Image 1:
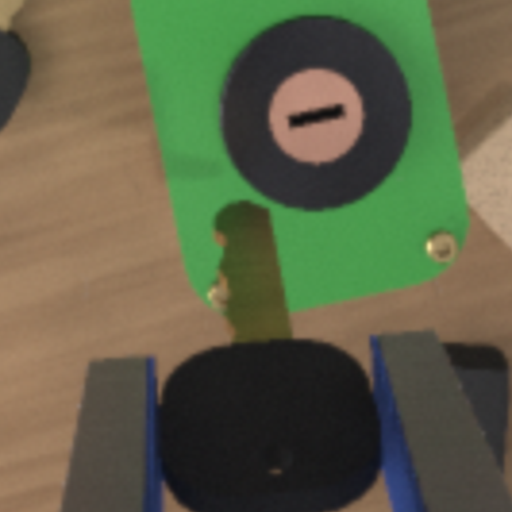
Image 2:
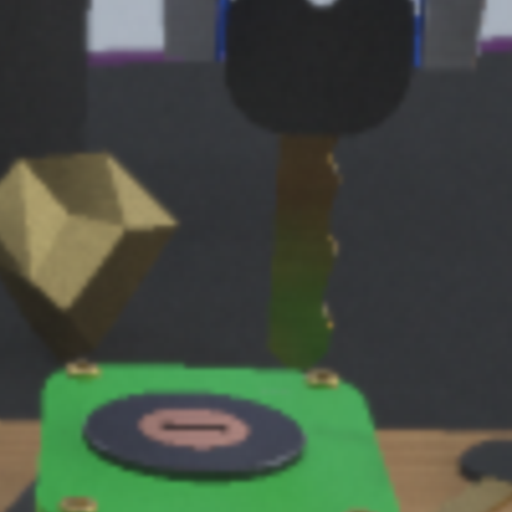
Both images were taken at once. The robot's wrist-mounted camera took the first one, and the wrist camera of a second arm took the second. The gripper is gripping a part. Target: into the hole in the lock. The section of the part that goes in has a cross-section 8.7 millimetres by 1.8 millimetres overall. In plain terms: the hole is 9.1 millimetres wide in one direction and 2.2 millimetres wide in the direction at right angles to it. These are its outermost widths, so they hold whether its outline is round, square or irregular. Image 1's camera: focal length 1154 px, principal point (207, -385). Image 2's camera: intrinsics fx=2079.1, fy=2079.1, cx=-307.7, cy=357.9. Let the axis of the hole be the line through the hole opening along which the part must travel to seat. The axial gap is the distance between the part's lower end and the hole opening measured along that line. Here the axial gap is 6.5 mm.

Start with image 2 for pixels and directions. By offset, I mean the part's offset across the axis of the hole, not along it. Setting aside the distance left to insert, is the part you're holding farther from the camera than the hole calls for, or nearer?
Farther

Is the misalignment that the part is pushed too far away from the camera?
Yes

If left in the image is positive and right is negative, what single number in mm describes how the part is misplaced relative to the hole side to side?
-13.7 mm

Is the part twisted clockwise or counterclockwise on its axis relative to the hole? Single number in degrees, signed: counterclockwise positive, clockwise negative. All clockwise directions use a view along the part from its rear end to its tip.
-7

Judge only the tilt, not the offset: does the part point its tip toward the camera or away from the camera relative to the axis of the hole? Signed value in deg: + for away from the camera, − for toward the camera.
0

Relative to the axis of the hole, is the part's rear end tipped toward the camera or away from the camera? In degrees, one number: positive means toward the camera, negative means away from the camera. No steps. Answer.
0

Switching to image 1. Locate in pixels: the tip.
(239, 207)

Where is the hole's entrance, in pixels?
(316, 115)

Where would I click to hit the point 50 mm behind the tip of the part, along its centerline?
(271, 448)

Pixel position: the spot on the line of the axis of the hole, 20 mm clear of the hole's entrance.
(334, 178)

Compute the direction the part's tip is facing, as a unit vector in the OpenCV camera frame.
[-0.04, -0.01, 1.00]

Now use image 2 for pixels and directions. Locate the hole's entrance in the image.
(193, 427)

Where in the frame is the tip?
(298, 368)

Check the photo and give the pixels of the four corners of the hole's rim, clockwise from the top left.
(160, 423), (226, 426), (227, 432), (160, 429)

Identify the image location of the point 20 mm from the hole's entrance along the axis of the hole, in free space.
(201, 291)

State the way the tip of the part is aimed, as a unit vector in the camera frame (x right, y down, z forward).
[0.03, 0.95, 0.32]

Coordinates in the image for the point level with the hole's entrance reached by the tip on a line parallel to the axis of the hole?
(295, 411)

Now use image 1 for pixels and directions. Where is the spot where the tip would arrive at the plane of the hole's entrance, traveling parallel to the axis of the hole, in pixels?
(237, 185)
